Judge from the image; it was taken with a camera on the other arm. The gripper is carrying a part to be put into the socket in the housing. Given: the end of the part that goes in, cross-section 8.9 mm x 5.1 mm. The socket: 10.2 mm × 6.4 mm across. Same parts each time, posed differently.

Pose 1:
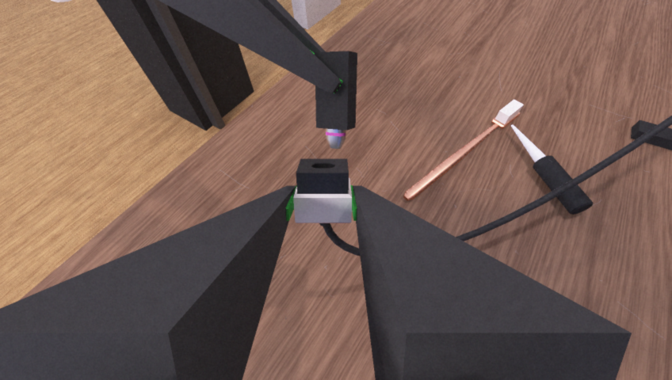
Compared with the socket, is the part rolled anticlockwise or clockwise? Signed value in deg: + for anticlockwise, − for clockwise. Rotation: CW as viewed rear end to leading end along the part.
-26
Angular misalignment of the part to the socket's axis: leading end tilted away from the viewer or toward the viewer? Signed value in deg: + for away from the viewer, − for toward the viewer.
-5
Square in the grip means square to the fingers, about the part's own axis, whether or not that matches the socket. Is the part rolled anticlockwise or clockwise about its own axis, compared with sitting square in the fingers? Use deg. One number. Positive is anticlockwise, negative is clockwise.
-7
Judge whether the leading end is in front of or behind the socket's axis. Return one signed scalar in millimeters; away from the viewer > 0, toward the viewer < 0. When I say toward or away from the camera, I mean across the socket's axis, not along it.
0.0
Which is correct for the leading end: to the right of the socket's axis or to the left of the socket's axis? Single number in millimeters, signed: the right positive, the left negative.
5.5
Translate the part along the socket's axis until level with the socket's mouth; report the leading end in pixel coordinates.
x=335, y=165
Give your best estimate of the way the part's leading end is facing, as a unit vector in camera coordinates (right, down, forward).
[0.00, 0.94, 0.35]

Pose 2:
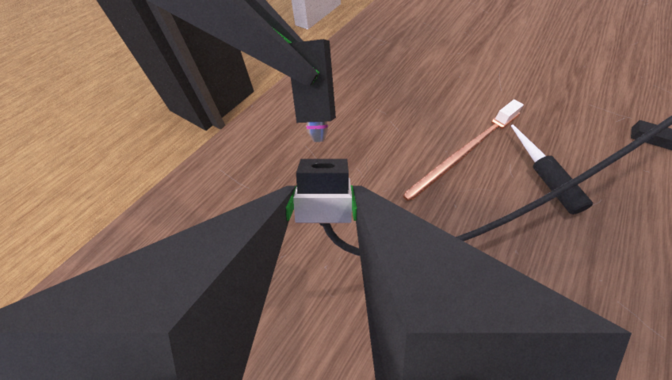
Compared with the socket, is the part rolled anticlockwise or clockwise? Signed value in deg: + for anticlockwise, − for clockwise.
-14
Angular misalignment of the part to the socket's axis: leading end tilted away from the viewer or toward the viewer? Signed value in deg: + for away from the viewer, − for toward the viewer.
-4
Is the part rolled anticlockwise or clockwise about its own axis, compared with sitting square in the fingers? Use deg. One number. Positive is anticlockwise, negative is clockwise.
0
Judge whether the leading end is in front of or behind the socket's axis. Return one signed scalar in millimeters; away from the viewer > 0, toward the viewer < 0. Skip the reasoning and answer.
-1.9
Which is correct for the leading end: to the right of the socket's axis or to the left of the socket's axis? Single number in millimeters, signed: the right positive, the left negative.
-1.7
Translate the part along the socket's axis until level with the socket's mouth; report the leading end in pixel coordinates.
x=319, y=167
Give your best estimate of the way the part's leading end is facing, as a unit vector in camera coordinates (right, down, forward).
[0.08, 0.93, 0.37]

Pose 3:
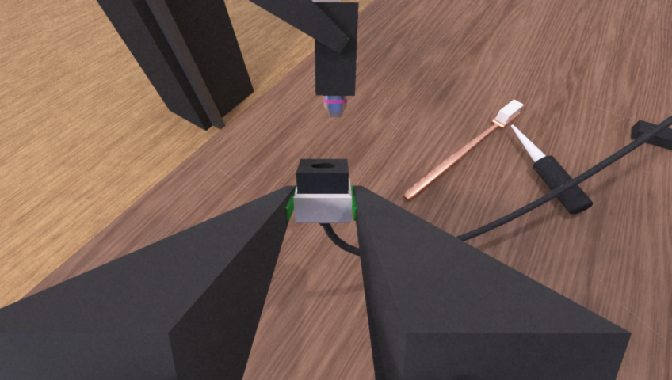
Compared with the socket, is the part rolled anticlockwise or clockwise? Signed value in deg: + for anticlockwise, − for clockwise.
0
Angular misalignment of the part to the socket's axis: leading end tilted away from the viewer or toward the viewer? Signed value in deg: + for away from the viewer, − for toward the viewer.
2
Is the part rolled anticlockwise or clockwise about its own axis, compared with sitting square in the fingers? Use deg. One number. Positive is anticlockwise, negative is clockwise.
0
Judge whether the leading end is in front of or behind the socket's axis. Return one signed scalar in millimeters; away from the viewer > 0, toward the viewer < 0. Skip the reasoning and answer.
-6.6
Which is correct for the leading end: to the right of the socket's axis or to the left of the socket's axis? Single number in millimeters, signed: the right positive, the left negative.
5.2
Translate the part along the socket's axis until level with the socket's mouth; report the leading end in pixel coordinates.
x=335, y=170
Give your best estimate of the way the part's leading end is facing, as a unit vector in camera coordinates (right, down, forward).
[-0.01, 0.89, 0.46]

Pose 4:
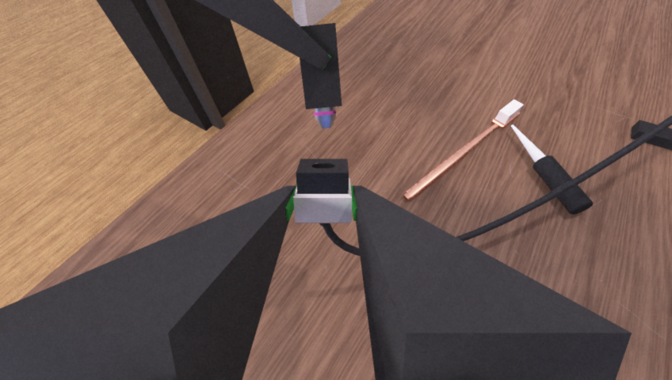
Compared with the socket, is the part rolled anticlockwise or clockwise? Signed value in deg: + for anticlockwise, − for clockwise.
0
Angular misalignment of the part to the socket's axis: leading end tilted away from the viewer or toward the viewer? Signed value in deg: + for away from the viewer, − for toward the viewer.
-4
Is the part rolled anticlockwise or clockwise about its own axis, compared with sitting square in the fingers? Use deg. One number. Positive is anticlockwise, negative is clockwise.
0
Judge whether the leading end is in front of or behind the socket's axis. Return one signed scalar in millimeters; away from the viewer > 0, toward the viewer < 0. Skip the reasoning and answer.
-0.1
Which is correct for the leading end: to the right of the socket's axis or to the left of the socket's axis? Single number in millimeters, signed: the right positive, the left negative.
1.6
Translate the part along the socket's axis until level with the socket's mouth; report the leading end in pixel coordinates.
x=326, y=165
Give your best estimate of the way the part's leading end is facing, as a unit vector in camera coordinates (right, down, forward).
[0.09, 0.92, 0.37]

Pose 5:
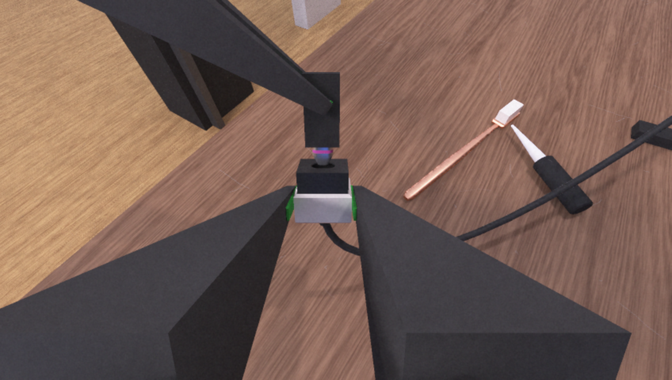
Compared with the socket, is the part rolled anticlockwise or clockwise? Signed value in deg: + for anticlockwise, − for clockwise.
0
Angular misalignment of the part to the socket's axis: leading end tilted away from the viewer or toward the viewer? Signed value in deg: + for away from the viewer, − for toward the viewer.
0
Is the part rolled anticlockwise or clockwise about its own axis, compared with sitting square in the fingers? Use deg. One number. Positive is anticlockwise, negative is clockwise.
0
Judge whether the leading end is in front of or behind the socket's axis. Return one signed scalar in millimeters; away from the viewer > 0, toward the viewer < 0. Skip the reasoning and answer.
0.0
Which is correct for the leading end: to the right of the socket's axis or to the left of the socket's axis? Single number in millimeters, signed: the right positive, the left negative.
0.0
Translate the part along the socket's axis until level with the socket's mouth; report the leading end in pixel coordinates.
x=323, y=165
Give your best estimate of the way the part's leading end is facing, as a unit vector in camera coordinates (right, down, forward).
[0.00, 0.91, 0.43]

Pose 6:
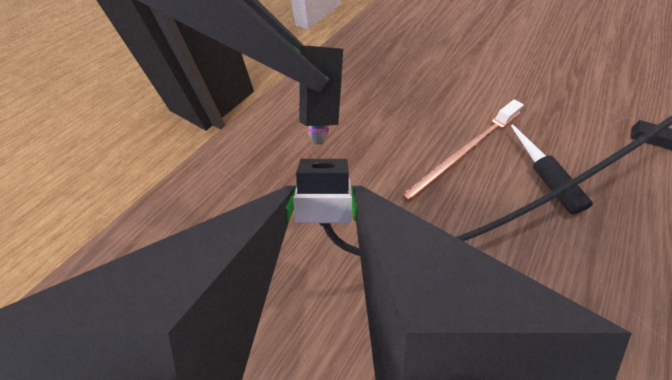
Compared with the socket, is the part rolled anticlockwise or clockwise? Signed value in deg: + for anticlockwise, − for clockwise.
26
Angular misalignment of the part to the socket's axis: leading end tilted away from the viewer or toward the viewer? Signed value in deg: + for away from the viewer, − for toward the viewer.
-2
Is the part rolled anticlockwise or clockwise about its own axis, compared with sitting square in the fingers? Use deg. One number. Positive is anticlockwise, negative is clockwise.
32
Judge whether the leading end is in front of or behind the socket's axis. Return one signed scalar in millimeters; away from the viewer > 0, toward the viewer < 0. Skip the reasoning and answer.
0.8
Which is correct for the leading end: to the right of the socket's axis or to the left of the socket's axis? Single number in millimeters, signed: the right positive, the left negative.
-2.1
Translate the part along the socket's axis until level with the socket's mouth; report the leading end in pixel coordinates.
x=318, y=164
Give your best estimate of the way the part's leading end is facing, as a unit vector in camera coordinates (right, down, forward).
[-0.06, 0.92, 0.39]

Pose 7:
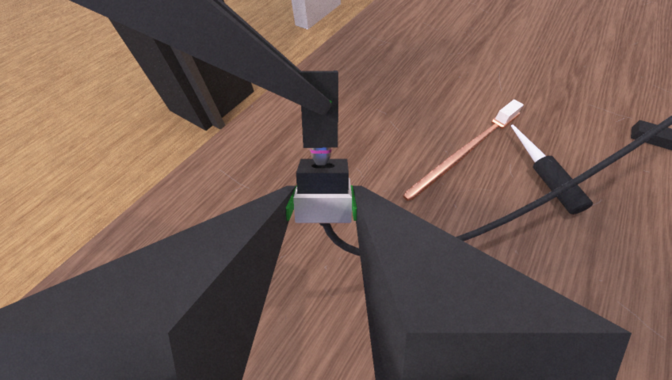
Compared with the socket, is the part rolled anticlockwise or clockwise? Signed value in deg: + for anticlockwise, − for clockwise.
2
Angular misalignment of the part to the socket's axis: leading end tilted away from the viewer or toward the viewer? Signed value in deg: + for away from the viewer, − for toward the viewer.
1
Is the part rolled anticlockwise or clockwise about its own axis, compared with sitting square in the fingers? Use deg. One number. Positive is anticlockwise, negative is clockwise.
-3
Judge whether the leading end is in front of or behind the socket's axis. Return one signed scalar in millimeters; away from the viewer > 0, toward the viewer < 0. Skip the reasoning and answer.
-1.4
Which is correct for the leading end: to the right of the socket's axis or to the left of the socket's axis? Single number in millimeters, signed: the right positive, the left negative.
-0.8
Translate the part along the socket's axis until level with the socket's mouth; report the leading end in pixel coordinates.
x=321, y=166
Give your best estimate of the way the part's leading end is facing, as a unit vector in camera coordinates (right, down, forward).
[0.00, 0.90, 0.44]

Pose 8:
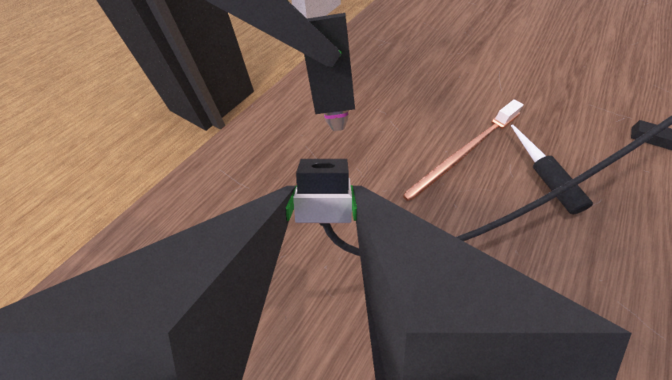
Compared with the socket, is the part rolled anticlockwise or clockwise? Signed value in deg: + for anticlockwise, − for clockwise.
-2
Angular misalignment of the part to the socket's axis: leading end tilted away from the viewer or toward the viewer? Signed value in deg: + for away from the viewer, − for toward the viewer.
11
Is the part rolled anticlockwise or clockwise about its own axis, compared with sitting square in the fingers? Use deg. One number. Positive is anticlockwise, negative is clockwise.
-1
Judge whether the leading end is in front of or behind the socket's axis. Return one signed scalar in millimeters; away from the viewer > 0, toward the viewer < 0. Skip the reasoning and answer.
-10.7
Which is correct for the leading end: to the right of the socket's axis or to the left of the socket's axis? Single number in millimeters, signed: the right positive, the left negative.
6.4
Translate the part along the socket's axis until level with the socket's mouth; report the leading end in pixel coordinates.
x=338, y=174
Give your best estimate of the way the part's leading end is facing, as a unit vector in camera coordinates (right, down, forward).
[0.14, 0.80, 0.59]
